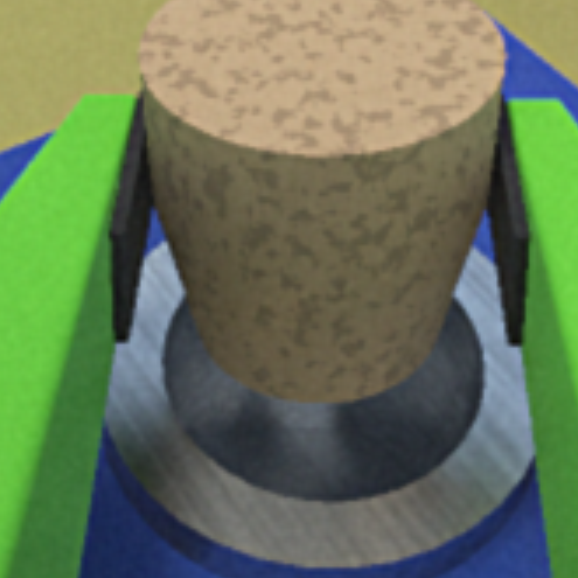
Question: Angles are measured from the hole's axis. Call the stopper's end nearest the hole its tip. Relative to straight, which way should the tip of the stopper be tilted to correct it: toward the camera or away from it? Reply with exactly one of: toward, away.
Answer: away
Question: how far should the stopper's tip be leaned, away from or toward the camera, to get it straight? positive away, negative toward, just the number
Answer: +6.6°
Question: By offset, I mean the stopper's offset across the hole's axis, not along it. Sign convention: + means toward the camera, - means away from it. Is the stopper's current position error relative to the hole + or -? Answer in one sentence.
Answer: The error is -.
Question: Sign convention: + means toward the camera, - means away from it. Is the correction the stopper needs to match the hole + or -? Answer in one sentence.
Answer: The correction is +.
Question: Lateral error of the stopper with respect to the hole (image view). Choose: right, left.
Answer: Left
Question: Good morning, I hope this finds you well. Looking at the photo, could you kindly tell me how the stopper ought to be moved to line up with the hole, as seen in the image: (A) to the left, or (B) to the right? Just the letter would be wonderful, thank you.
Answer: B
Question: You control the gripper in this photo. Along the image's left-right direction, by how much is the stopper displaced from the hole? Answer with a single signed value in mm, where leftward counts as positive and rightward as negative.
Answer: +0.8 mm
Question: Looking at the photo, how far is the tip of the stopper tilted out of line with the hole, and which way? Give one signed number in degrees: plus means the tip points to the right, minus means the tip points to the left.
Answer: 3.3°
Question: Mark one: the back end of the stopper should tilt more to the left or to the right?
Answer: right
